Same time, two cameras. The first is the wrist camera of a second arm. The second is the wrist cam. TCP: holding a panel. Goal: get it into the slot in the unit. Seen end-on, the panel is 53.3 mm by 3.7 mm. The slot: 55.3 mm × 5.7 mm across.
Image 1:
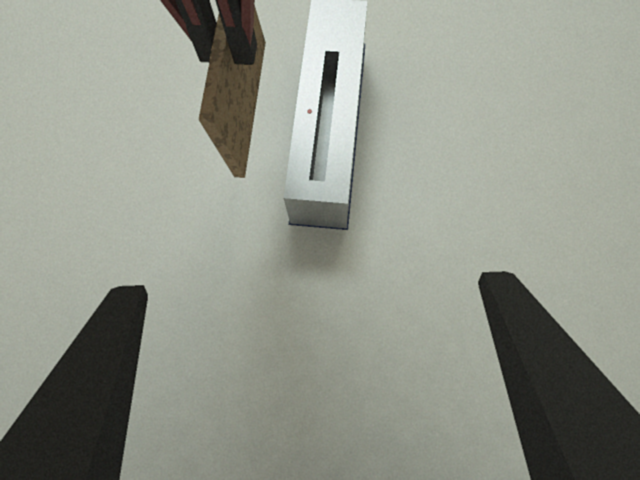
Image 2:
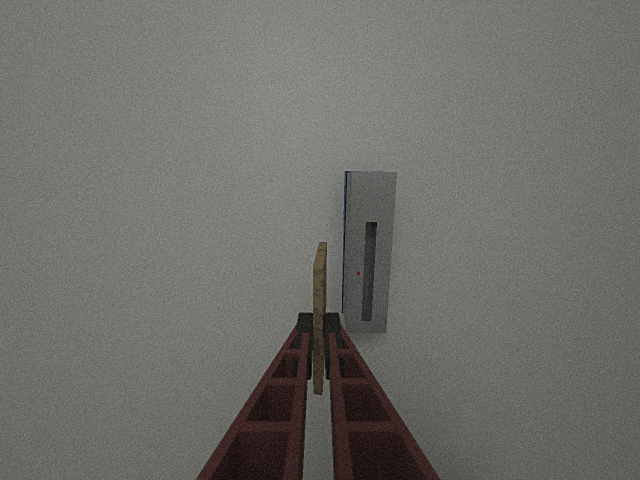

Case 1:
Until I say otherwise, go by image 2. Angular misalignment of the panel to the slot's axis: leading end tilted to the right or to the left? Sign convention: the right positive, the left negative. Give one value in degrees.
+4
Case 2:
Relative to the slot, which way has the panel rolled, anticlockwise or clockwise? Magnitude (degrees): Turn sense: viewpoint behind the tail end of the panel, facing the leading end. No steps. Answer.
Anticlockwise, 1°
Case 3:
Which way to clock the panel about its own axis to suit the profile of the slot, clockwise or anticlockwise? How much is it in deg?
Clockwise, 1°
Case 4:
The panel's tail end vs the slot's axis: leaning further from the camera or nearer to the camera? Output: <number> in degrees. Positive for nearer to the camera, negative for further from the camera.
-1
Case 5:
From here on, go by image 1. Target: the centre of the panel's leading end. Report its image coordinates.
[250, 107]
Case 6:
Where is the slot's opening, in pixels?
[325, 112]
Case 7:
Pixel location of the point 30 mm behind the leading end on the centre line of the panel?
[226, 48]
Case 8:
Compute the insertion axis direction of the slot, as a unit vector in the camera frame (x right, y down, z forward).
[0.04, 0.32, 0.95]
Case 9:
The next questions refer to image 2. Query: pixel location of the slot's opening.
[368, 273]
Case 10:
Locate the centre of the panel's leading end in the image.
[322, 293]
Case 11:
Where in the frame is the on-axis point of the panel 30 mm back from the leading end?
[319, 326]
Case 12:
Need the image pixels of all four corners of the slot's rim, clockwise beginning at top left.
[365, 221], [377, 222], [371, 320], [361, 320]
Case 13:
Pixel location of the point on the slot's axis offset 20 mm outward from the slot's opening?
[376, 287]
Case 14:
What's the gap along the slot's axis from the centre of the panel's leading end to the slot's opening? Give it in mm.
11.0 mm
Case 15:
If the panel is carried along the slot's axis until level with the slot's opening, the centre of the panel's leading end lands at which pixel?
[322, 285]
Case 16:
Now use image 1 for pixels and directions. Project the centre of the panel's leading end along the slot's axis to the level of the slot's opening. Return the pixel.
[255, 124]
